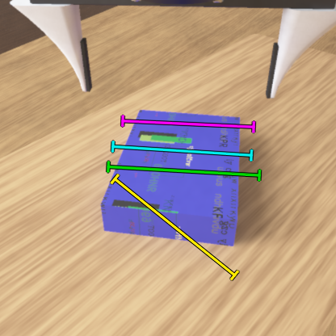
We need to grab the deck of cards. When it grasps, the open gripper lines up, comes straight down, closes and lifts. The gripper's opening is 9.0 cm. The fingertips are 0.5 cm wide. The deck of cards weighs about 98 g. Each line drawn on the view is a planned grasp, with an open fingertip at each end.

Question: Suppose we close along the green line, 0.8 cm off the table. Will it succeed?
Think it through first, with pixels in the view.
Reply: Open fingertips: [108, 166] and [259, 175]
Way in: clear.
The fingers overlap it by 1.1 cm from their tips.
Width at the pads: 6.7 cm
Once gripped, the pads press on it head-on.
Weight: about 98 g
Center of mass: [179, 167], 0.1 cm horizontally from the middle of where it's gripped
The pads can hold that.
Answer: Yes.
